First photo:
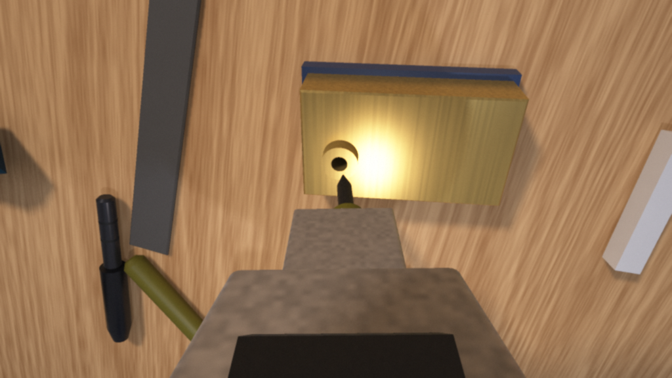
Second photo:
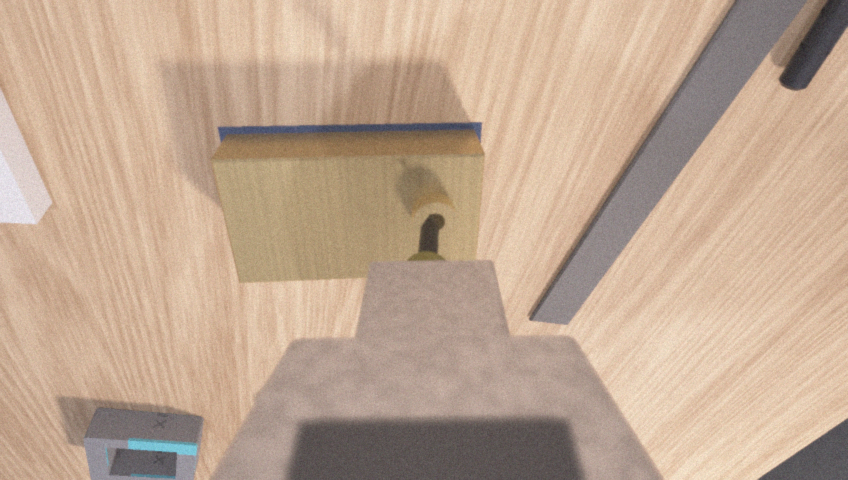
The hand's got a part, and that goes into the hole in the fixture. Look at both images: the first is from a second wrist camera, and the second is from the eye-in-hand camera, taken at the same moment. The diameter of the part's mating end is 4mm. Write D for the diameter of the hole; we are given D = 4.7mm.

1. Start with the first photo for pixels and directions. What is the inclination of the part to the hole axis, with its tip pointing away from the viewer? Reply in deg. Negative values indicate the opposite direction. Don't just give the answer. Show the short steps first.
If it were straight, the part would be seen about 31° from end-on
It's seen about 30° from end-on
Its back end leans 31 - 30 = 1° toward the viewer, so its tip points away from the viewer
=> 1
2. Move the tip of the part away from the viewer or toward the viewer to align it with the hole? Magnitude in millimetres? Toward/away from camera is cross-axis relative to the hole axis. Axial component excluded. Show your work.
The first photo: tip at (343,175), hole at (339,164)
The second photo: tip at (430,215), hole at (435,222)
Let g be the gap along the axis, d the offset away from the first photo's camera, and s the offset to the right in the first photo
s ≈ 1.6 mm
In the first photo it looks 2.9 mm out along the axis: 0.5 g + 0.87 d - 0.01 s = 2.9
In the second photo it looks -1.8 mm out along the axis: 0.52 g - 0.81 d - 0.26 s = -1.8
Solving: g = 1.4 mm, d = 2.6 mm
=> toward, 2.6 mm
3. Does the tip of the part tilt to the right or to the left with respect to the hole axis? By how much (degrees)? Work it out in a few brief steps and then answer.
Tip at (343,175)
10 mm back along its center line: (345,194)
If it were straight, that would be at (340,194)
The difference has a component of 4.7 px to the right
At about 3.79 px/mm, that's 4.7 / 3.79 = 1.2 mm
Its back end leans asin(1.2 / 10) = 7° that way, so its tip points to the left
=> left, 7°
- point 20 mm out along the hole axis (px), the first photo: (332,204)
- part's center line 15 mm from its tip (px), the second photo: (427,253)
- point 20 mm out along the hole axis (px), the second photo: (445,274)
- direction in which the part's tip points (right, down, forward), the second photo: [0.05, -0.56, 0.83]
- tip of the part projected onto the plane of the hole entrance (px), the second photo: (430,212)
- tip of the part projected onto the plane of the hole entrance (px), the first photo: (343,173)
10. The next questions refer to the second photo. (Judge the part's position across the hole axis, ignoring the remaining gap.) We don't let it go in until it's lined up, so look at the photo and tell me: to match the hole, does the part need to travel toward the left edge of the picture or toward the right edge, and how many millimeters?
Toward the right edge, 0.7 mm
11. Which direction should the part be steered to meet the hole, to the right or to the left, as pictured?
It should be steered to the right.
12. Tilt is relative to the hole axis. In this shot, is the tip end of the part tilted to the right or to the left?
It's tilted to the right.
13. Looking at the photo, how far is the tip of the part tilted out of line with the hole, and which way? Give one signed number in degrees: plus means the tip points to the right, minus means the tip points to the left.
7°
